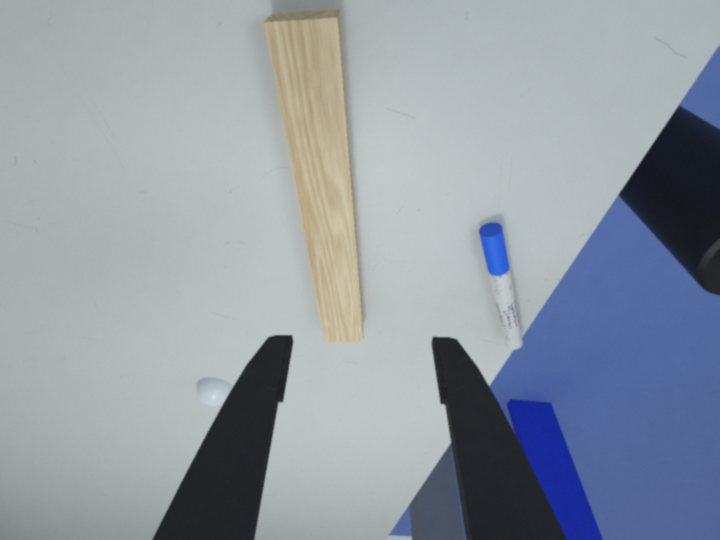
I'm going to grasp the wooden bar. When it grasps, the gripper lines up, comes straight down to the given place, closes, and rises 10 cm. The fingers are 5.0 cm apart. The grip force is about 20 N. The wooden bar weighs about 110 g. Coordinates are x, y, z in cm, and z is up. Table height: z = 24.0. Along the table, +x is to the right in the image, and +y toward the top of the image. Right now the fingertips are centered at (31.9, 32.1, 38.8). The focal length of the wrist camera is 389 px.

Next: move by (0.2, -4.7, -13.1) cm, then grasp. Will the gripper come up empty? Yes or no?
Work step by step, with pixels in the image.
Open fingertips: (330, 229) and (403, 229)
Their height above the table: 1.7 cm
Way in: a finger hits the wooden bar at (328, 231).
Answer: Yes

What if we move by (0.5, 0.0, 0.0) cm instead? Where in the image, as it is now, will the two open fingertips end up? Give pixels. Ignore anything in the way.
(306, 338) and (445, 339)

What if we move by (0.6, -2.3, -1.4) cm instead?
(316, 345) and (434, 346)
